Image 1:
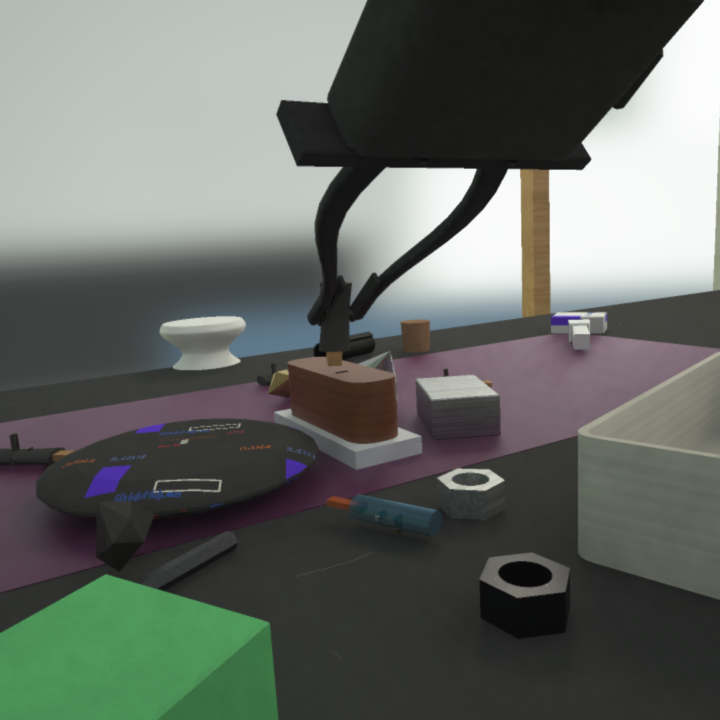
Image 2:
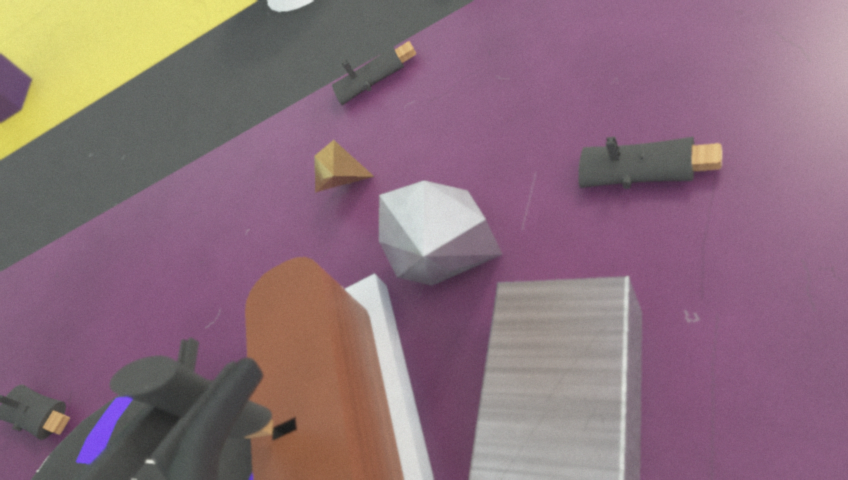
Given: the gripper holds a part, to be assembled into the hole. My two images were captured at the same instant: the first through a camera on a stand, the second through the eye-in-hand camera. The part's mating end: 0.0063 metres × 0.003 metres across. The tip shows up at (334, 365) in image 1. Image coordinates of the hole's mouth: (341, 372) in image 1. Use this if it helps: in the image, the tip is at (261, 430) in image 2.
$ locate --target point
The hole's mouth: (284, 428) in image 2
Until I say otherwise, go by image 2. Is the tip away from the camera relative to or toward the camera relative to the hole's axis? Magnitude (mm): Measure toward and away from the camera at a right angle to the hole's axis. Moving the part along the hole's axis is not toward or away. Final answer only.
Away, 3 mm
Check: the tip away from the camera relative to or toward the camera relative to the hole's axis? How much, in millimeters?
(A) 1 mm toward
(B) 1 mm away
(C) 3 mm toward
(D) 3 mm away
D
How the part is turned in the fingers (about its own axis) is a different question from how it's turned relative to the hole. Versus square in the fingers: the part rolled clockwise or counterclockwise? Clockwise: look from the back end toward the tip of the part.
Clockwise
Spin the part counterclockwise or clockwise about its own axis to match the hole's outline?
Counterclockwise
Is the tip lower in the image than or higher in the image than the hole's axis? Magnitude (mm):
Lower, 2 mm
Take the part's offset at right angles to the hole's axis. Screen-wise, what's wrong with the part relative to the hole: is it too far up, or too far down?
It's too far down on the screen.
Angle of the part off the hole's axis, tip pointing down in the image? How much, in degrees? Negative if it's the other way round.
-1
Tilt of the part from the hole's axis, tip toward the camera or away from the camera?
Away
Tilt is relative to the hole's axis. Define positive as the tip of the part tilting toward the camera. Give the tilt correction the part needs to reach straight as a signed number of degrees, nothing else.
6
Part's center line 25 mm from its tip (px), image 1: (335, 309)
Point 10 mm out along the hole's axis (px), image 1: (340, 349)
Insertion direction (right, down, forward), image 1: [0.06, 0.98, 0.17]
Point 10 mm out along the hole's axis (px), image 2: (256, 413)
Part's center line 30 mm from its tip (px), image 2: (167, 386)
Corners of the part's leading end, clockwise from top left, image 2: (250, 425), (272, 421), (271, 434), (249, 438)
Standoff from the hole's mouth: 3 mm
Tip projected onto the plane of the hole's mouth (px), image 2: (270, 434)
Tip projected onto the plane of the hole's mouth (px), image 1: (334, 373)
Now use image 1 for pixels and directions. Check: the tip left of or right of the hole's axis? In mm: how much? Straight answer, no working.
Left, 3 mm
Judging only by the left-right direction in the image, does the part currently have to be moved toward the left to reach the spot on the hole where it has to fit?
No
